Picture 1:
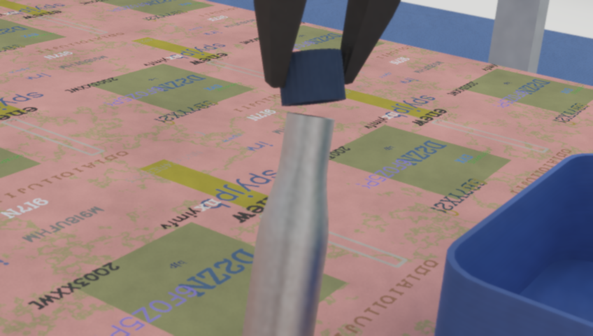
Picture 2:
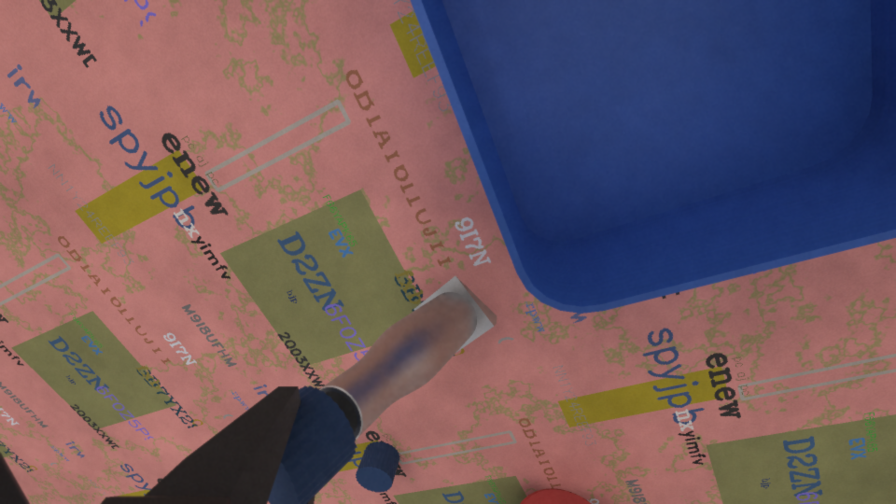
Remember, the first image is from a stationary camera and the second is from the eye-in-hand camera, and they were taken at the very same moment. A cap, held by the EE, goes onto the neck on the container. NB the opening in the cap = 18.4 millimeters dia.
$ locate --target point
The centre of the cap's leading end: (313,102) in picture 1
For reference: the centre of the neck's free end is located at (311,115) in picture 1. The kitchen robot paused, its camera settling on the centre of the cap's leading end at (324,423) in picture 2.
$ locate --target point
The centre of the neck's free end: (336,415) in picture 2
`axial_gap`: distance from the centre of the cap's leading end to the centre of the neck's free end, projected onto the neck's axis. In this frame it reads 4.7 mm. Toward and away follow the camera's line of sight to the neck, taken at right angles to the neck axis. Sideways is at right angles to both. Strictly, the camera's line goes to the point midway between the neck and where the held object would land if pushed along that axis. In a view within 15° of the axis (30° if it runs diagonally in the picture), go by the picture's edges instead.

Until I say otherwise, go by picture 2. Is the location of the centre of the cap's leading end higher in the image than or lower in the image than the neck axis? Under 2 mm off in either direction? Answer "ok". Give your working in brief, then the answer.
Leading end at (324,423), neck at (336,415)
Gap along the axis ≈ 4.7 mm
Pushed straight on, it lands at (336,414)
Its miss has a component of 0.8 px toward the top of the picture
Scale that way ≈ 3.63 px/mm
Offset = 0.8 / 3.63 = 0.2 mm
Answer: ok
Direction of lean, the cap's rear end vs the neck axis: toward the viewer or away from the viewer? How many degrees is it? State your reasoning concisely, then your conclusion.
If it were straight, the cap would be seen about 51° from end-on
It's seen about 65° from end-on
Its rear end leans 65 - 51 = 14° away from the viewer, so its leading end points toward the viewer
Answer: away, 14°
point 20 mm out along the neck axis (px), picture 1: (319,59)
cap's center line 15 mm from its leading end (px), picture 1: (309,60)
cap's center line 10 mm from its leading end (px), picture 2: (293,450)
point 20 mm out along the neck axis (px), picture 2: (280,462)
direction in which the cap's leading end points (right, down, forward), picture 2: [0.53, -0.31, 0.79]
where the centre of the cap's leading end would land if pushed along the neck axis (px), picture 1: (311,115)
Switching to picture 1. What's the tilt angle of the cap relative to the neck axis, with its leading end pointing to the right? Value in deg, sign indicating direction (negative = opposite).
14
